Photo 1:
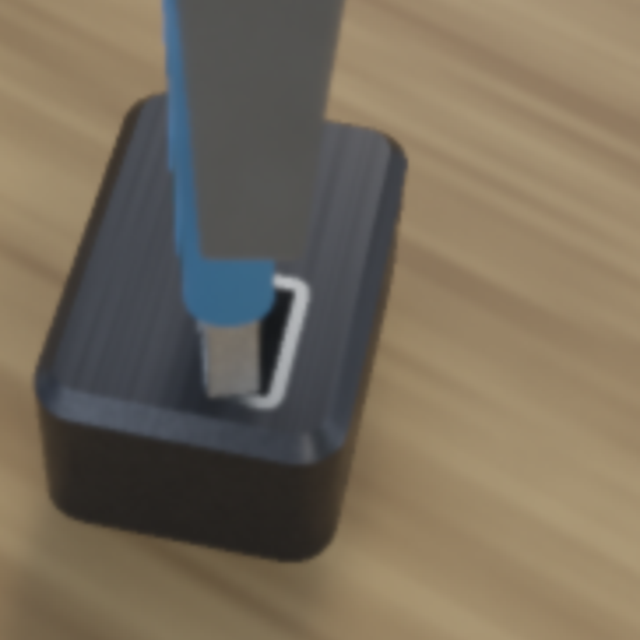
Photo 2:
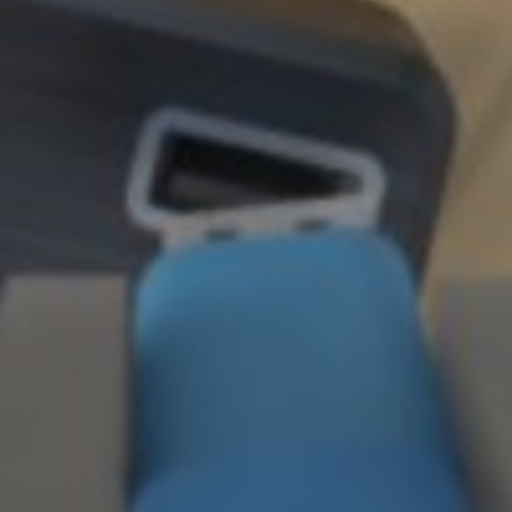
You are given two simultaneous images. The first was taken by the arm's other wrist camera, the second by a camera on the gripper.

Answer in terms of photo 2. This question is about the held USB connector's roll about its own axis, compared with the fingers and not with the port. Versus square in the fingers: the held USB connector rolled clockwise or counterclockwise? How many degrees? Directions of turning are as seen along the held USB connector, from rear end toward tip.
6° counterclockwise

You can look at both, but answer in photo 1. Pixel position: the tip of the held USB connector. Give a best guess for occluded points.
x=225, y=341

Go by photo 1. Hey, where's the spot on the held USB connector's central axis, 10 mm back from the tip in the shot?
x=224, y=274

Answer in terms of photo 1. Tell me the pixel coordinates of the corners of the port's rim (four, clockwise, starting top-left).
x=246, y=280, x=297, y=290, x=269, y=398, x=216, y=388

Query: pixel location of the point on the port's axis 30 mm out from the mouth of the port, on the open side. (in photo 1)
x=265, y=122

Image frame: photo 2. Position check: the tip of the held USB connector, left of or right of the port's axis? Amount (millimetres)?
0.8 mm right

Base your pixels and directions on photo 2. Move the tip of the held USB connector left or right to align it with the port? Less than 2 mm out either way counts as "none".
none

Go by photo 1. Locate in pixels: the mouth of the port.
x=257, y=338

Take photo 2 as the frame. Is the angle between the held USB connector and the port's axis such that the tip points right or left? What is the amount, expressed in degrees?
1° right

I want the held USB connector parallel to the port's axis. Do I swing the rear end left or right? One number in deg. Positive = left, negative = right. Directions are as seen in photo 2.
-1

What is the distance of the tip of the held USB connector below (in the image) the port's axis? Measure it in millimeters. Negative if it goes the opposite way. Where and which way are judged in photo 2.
2.9

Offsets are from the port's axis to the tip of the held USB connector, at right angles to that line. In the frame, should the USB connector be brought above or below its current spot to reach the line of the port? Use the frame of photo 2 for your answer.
Above

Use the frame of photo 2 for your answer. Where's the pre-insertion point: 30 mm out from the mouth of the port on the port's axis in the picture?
x=277, y=329

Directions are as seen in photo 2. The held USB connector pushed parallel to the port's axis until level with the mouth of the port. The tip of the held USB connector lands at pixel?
x=269, y=239

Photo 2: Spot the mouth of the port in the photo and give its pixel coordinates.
x=255, y=190

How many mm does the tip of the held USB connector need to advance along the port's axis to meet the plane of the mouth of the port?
0.6 mm

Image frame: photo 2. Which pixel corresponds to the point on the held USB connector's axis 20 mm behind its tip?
x=279, y=344

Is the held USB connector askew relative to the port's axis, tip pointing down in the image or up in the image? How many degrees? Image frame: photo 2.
1° up

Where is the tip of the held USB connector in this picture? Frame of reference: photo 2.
x=269, y=242

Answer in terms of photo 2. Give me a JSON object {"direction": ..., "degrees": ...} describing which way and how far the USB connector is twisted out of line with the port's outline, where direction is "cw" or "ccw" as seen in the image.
{"direction": "ccw", "degrees": 20}

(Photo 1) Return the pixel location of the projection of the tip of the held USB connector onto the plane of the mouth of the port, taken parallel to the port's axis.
x=225, y=345

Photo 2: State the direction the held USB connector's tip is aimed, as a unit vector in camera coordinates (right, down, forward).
[0.02, -0.02, 1.00]

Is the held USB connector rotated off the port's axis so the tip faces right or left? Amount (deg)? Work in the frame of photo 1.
1° right
